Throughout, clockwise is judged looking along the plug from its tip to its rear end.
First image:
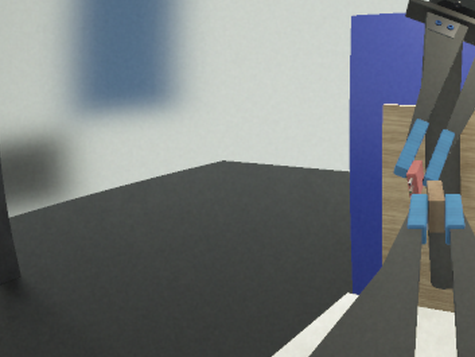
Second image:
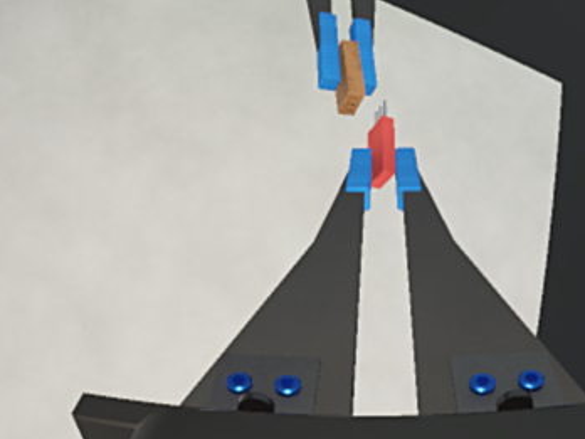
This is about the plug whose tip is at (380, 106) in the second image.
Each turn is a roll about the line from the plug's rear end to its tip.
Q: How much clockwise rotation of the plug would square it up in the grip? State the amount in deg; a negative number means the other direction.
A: 27
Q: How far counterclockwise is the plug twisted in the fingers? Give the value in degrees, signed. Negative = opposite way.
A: 27
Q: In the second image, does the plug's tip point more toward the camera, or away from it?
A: Away
